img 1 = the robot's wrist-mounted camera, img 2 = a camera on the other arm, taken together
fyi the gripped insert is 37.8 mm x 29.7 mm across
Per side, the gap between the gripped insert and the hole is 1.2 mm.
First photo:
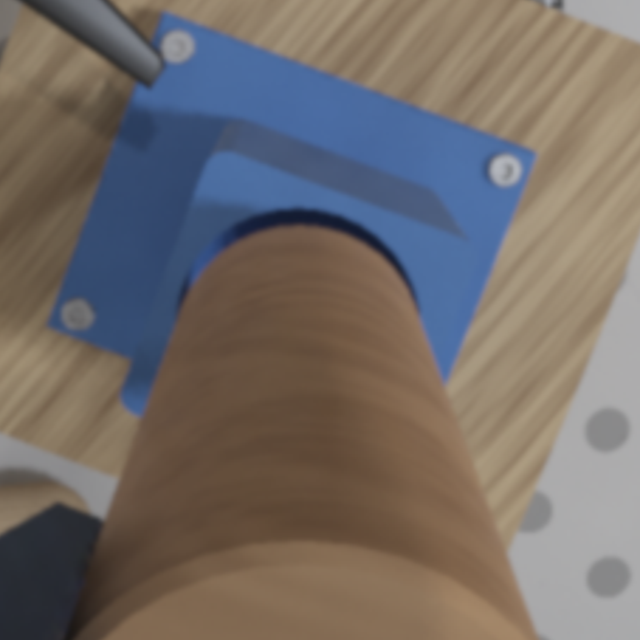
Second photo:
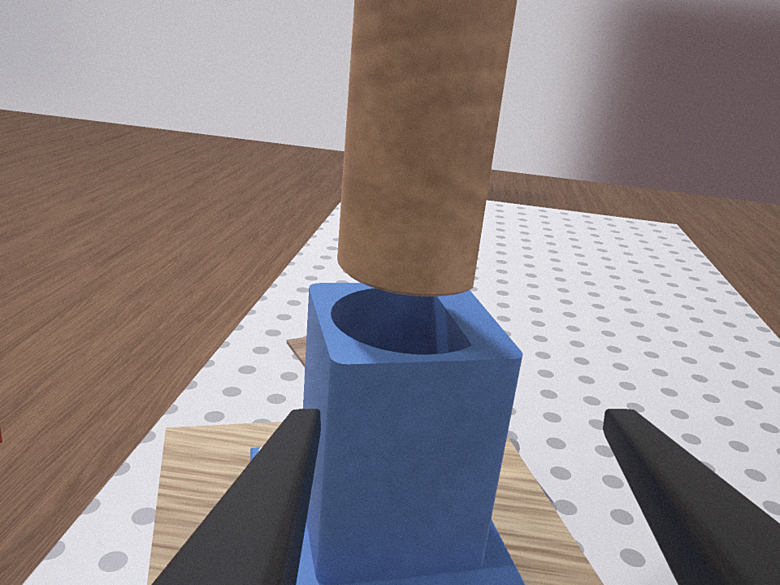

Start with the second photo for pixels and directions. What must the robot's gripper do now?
It's lined up and straight, so push it straight in.
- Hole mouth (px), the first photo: (297, 329)
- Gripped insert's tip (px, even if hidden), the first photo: (298, 344)
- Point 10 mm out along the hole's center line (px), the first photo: (297, 342)
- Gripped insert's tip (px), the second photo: (411, 268)
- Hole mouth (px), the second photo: (408, 317)
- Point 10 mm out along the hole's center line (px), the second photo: (412, 282)
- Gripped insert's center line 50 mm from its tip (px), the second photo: (435, 59)
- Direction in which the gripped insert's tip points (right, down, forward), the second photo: [-0.09, 0.92, 0.39]
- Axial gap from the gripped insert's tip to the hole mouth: 13.7 mm
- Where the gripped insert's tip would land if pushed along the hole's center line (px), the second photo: (406, 317)
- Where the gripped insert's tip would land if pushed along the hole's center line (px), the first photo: (298, 326)
